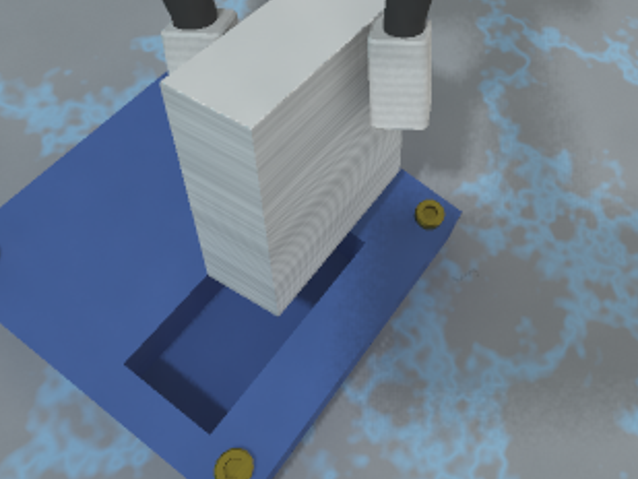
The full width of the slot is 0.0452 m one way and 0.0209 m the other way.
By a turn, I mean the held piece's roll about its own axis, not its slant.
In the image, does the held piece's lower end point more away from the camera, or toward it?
Away
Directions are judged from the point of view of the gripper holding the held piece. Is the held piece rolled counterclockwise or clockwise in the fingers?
Clockwise
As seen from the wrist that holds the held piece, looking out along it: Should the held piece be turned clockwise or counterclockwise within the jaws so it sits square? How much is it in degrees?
Counterclockwise, 27°
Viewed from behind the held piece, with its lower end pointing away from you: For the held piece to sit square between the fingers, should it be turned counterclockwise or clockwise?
Counterclockwise
